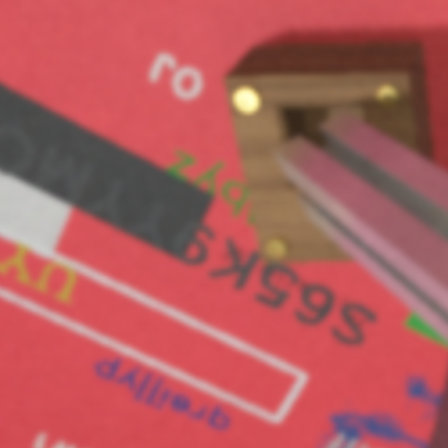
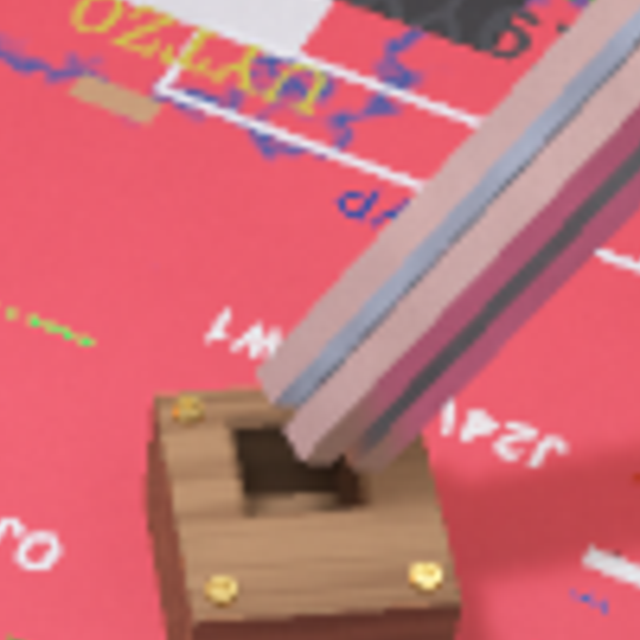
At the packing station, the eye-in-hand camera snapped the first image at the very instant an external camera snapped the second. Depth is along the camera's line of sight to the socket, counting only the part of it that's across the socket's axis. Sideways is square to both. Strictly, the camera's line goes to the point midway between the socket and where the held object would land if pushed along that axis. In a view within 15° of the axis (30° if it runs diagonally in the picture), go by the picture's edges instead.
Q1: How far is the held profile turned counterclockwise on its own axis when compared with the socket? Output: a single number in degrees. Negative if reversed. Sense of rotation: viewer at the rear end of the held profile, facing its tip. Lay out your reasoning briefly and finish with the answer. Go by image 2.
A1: Across its tip, its midline runs from (294,378) to (341,467)
Matched to the socket, that would run from (307,381) to (328,463)
So it's rolled about 17° counterclockwise
So: 17
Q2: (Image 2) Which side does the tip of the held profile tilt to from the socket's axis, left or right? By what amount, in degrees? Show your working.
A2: Tip at (317,422)
50 mm back along its center line: (507,221)
If it were straight, that would be at (351,208)
The difference has a component of 158.1 px right
At about 6.25 px/mm, that's 158.1 / 6.25 = 25.3 mm
Its rear end leans asin(25.3 / 50) = 30° that way, so its tip points left
So: Left, 30 degrees
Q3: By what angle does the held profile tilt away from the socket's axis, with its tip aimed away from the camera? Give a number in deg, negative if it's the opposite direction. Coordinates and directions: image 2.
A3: -13
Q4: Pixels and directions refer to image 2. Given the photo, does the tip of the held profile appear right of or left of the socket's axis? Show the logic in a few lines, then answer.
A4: Tip at (317,422), socket at (298,463)
Gap along the axis ≈ 10.9 mm
Pushed straight in, it lands at (311,465)
Its miss has a component of 12.8 px right
Scale that way ≈ 5.75 px/mm
Offset = 12.8 / 5.75 = 2.2 mm
So: Right
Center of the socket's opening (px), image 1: (327,146)
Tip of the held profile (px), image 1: (326,165)
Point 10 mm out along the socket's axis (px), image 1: (318,161)
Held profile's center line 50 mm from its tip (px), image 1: (412,228)
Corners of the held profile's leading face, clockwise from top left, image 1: (272,150), (344,111), (377,179), (309,218)
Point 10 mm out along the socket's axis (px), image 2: (304,423)
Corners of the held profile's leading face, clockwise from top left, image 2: (254,371), (334,384), (381,472), (300,461)
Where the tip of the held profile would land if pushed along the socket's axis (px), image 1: (335,149)
